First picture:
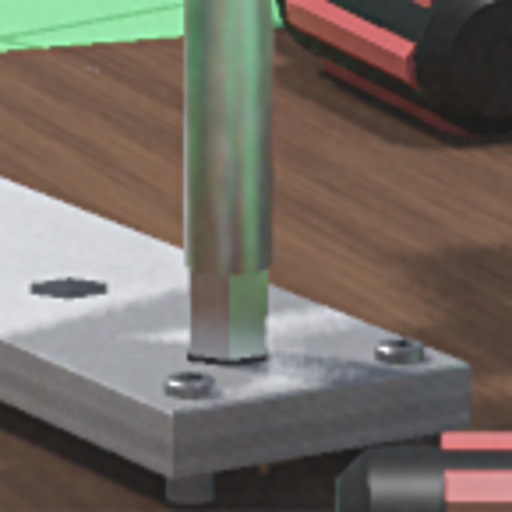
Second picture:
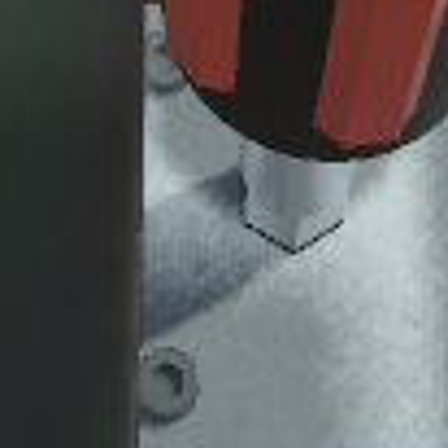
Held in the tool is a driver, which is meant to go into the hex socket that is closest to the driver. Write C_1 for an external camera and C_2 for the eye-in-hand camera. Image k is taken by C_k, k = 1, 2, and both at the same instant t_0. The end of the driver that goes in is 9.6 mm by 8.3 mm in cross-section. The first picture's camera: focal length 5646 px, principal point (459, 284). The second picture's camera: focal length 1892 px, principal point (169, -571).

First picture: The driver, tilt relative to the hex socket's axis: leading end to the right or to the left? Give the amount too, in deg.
0°
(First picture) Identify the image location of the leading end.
(227, 353)
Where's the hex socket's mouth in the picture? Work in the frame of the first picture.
(227, 355)
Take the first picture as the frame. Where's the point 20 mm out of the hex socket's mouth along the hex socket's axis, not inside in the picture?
(228, 174)
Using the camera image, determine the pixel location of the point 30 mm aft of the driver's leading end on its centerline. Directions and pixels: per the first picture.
(228, 82)
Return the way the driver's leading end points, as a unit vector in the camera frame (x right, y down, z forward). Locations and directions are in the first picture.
[-0.01, 0.97, 0.25]
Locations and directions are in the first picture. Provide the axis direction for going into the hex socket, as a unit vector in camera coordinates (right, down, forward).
[-0.01, 0.97, 0.25]
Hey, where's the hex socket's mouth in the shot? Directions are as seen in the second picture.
(291, 194)
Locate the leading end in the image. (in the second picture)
(291, 193)
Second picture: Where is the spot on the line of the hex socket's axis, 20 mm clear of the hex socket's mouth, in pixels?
(304, 117)
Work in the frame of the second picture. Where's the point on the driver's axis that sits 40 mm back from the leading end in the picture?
(320, 21)
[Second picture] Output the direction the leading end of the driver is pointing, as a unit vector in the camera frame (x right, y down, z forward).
[0.00, 0.61, 0.79]
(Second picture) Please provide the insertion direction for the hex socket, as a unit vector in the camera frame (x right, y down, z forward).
[0.00, 0.61, 0.79]
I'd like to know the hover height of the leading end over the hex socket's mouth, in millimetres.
0.2 mm
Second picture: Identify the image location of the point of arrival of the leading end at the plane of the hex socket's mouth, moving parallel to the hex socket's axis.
(291, 194)
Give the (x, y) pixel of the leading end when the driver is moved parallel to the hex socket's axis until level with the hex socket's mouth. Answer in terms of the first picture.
(227, 355)
